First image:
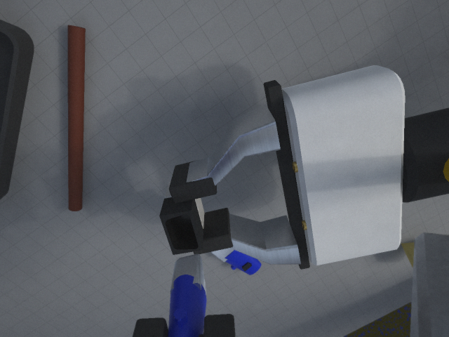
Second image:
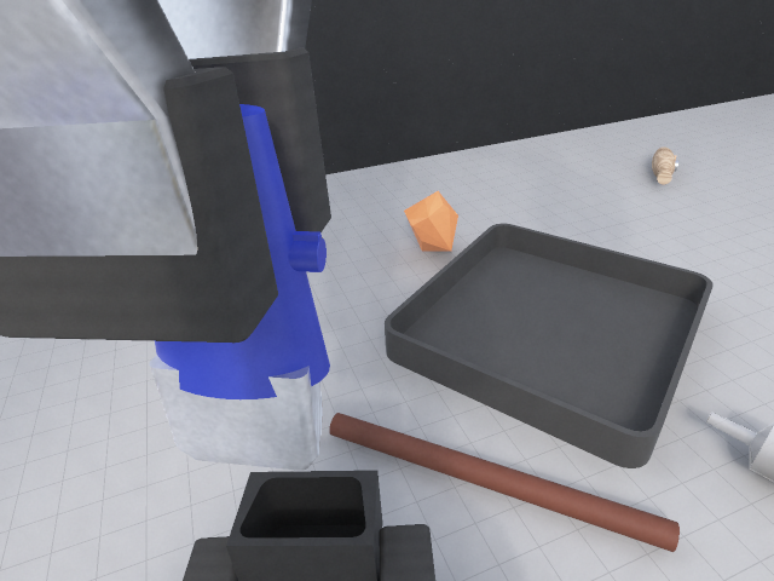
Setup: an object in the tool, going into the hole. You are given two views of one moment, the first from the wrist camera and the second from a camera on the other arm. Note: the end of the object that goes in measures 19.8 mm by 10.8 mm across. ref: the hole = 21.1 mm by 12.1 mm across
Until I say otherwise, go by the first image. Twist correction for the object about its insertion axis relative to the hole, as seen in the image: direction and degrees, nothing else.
counterclockwise 6°
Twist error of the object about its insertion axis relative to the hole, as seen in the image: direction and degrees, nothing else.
clockwise 6°
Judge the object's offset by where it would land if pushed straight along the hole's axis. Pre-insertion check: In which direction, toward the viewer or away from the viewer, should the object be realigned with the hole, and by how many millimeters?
Toward the viewer, 1.0 mm
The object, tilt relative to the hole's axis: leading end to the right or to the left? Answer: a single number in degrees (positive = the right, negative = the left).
0
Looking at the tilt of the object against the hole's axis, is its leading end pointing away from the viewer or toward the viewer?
away
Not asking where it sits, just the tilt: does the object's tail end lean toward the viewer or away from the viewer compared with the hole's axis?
toward
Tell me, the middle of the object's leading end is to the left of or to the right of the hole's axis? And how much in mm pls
6.0 mm right
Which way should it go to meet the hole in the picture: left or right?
Left
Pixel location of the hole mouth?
(181, 233)
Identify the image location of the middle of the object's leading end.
(191, 270)
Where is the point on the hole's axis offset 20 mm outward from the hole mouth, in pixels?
(176, 264)
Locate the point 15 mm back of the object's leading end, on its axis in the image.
(188, 300)
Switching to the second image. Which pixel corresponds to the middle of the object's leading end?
(260, 439)
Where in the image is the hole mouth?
(306, 505)
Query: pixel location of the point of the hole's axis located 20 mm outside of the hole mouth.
(289, 420)
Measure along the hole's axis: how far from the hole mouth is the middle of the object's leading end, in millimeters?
21.5 mm
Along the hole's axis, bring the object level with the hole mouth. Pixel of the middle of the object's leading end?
(283, 534)
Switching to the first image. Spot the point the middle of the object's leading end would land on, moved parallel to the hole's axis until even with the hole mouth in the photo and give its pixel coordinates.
(194, 236)
